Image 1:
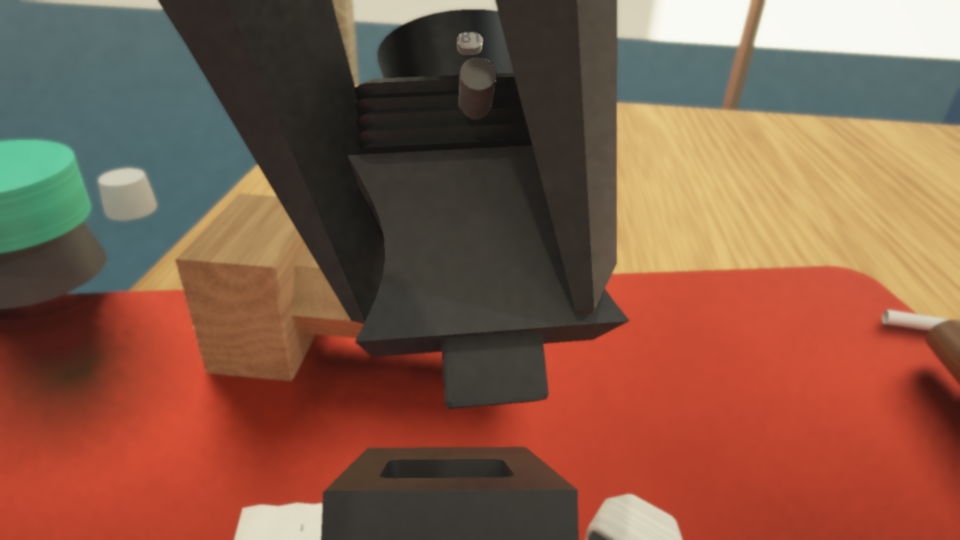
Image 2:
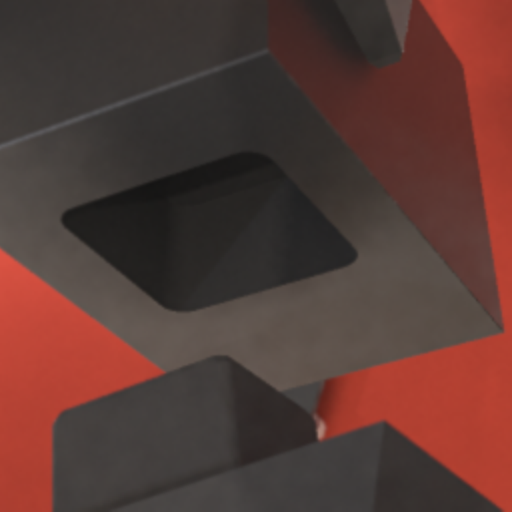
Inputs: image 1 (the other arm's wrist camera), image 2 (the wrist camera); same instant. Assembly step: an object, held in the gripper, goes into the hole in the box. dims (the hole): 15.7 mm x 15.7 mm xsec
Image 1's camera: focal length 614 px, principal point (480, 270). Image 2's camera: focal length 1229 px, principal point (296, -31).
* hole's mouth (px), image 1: (446, 467)
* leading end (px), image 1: (494, 404)
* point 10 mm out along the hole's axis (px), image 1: (447, 387)
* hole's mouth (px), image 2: (213, 238)
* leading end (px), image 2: (187, 414)
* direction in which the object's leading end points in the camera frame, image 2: [-0.13, -0.73, 0.67]
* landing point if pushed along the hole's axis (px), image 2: (191, 317)
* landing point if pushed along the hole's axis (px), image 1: (494, 458)

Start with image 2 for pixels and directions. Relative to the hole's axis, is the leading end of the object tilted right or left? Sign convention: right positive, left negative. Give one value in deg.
-6

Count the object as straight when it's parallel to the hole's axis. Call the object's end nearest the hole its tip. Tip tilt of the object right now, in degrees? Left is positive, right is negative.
+6°

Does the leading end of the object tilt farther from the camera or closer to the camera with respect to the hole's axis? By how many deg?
1 deg closer

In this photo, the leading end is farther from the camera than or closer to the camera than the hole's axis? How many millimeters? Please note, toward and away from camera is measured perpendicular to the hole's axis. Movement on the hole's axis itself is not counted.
11 mm farther

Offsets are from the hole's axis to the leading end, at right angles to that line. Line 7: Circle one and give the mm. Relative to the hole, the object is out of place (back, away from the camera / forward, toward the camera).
Back, away from the camera, 11 mm

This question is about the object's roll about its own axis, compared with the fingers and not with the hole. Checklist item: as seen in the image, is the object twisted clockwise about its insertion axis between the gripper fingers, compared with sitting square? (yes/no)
No

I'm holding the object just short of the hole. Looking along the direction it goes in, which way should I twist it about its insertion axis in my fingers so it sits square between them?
Clockwise

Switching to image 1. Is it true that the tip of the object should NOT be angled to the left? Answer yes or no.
no

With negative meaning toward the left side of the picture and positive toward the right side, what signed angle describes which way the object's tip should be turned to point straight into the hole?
-5°
